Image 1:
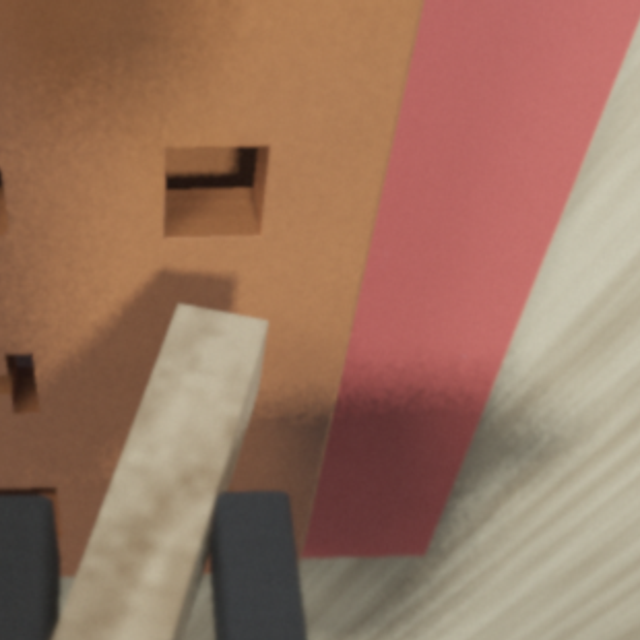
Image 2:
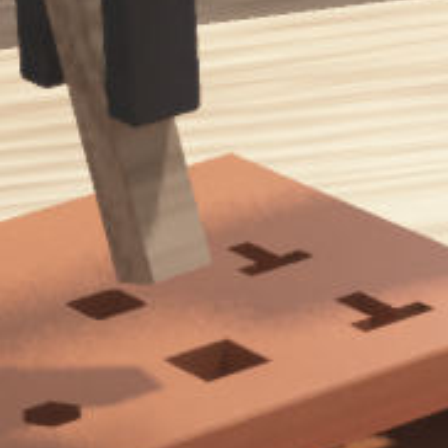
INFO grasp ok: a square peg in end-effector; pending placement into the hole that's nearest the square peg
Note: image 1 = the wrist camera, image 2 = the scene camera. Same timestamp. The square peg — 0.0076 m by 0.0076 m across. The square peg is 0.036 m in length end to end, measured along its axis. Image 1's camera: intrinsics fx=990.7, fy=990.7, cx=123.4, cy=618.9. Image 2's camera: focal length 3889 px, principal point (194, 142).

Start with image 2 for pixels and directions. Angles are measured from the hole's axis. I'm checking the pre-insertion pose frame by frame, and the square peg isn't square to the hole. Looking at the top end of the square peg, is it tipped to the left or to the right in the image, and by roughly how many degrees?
To the left, about 11°
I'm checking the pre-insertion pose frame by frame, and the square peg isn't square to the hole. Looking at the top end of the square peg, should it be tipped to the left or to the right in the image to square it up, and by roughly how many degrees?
To the right, about 11°
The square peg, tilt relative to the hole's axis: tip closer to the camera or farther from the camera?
closer
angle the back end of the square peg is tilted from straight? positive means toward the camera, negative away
-13°
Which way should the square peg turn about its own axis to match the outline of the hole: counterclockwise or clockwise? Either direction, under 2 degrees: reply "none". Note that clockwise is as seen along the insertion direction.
none
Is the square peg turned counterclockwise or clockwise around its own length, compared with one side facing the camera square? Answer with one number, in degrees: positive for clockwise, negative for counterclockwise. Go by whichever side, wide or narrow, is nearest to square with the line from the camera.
-30
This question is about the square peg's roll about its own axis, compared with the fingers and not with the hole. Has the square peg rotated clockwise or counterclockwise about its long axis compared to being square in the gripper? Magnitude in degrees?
0 degrees
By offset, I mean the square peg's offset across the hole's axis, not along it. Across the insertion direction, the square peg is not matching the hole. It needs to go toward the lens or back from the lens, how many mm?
Back from the lens, 3.6 mm.
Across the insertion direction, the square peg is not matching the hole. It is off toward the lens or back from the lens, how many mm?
Toward the lens, 3.6 mm.
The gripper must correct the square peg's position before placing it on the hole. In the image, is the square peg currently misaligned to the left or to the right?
To the left
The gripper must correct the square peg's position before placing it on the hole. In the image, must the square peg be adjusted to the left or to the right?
To the right
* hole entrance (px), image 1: (214, 194)
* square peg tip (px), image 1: (220, 346)
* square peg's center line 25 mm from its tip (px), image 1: (140, 584)
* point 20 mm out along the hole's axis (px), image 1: (230, 356)
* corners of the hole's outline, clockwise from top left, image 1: (165, 149), (270, 146), (260, 236), (164, 238)
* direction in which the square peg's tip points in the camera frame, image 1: [0.28, -0.83, 0.48]
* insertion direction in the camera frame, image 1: [-0.01, -0.84, 0.54]
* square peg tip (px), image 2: (165, 273)
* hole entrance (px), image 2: (217, 359)
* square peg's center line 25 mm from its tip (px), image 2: (107, 51)
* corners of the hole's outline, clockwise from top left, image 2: (162, 358), (225, 338), (271, 360), (207, 382)
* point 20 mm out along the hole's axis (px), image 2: (207, 190)
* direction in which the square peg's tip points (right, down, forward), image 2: [0.25, 0.96, 0.12]
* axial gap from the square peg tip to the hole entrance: 12.0 mm
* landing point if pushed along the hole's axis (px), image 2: (171, 375)
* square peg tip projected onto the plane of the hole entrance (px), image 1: (212, 255)
